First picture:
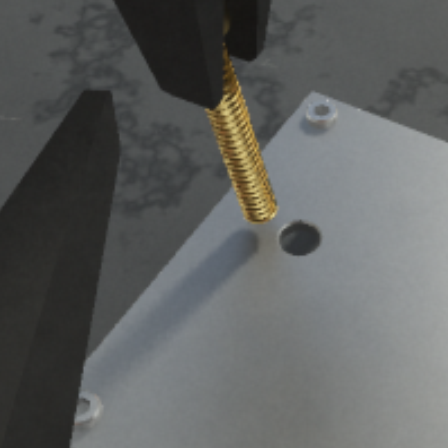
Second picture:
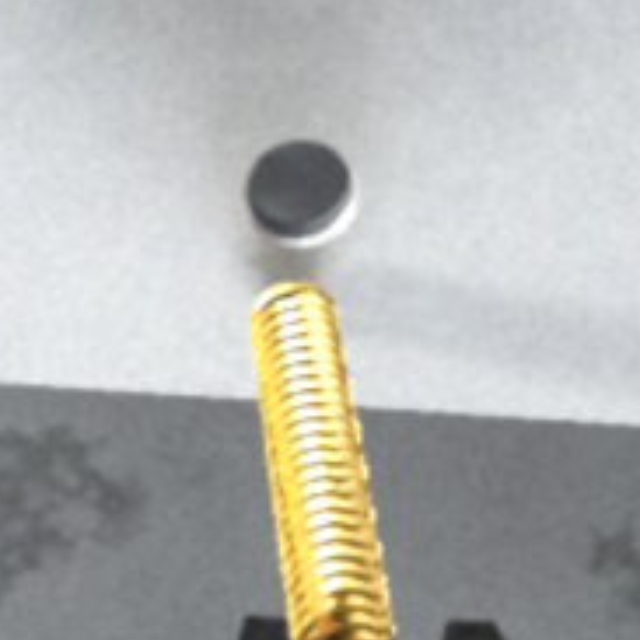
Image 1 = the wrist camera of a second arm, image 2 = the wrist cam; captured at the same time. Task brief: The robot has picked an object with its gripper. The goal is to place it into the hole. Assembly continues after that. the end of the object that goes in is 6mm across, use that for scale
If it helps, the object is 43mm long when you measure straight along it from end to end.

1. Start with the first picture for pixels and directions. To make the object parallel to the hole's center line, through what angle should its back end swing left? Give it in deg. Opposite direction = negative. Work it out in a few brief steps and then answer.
Tip at (261, 211)
20 mm back along its center line: (231, 125)
If it were straight, that would be at (250, 125)
The difference has a component of 18.3 px left
At about 6.65 px/mm, that's 18.3 / 6.65 = 2.8 mm
Its back end leans asin(2.8 / 20) = 8° that way, so its tip points right
Answer: -8

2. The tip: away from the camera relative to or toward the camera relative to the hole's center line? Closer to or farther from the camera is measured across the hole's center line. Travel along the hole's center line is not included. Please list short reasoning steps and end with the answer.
The first picture: tip at (261, 211), hole at (299, 237)
The second picture: tip at (292, 314), hole at (300, 194)
Let g be the gap along the axis, d the offset away from the first picture's camera, and s the offset to the right in the first picture
s ≈ -5.8 mm
In the first picture it looks 4.9 mm out along the axis: 0.63 g + 0.78 d + 0.02 s = 4.9
In the second picture it looks -1.5 mm across the axis (right is positive): -0.93 d - 0.37 s = -1.5
Solving: g = 3.1 mm, d = 3.9 mm
Answer: away
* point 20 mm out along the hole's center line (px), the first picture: (292, 154)
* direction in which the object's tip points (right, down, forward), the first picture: [0.16, 0.66, 0.74]
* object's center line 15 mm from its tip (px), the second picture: (317, 472)
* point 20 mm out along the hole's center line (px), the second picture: (322, 368)
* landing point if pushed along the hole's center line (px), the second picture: (290, 289)
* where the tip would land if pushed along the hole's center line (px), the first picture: (262, 223)
